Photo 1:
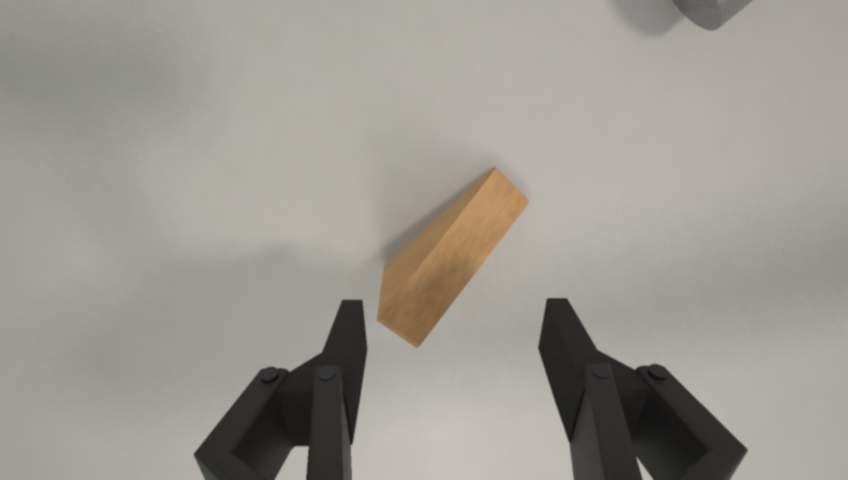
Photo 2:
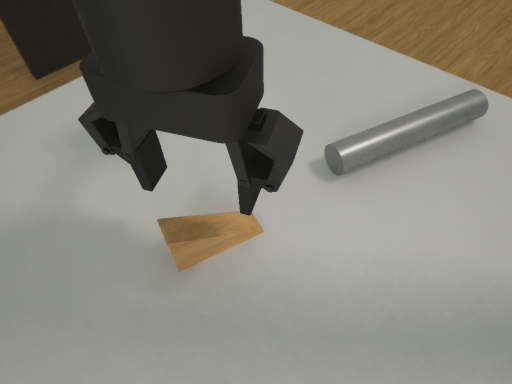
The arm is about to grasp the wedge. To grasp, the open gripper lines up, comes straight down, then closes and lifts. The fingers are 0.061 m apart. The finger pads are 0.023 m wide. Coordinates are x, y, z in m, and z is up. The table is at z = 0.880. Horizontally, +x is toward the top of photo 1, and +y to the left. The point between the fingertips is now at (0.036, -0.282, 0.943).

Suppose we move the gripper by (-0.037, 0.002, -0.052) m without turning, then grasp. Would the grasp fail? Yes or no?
Yes
